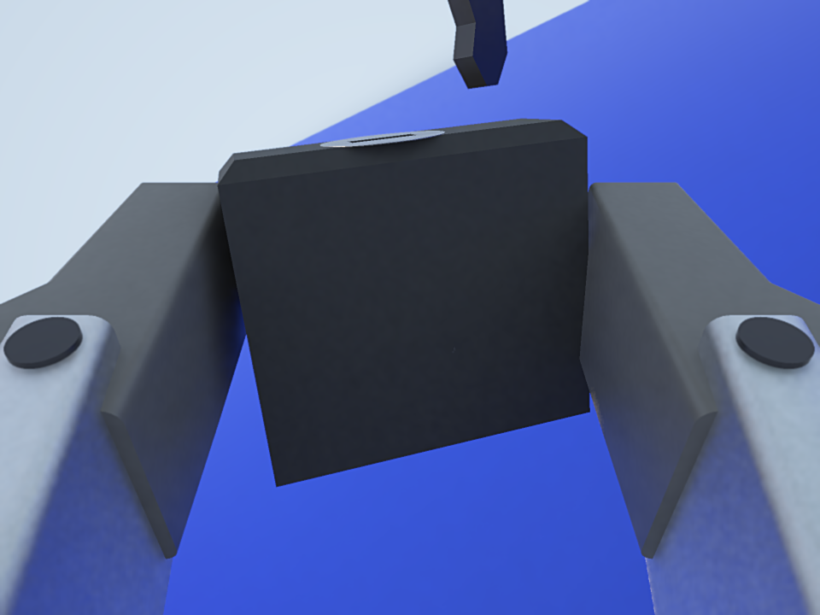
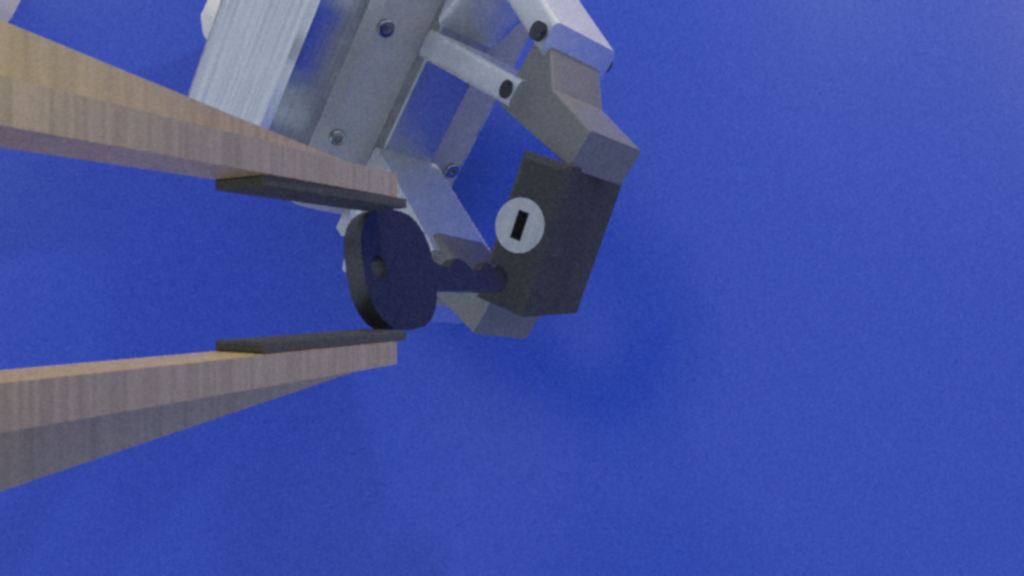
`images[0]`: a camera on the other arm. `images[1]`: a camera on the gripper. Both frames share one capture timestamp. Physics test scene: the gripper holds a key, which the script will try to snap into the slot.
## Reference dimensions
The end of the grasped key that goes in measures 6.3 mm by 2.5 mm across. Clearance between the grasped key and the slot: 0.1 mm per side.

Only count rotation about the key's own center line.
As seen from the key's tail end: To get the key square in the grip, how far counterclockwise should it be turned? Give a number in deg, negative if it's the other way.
-10.9
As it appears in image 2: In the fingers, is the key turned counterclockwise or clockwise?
Counterclockwise
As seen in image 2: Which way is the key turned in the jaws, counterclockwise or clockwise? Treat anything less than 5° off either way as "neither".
Counterclockwise
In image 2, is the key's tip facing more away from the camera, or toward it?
Away
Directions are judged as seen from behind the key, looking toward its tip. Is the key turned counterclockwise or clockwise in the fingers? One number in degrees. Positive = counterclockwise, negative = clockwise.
10.9
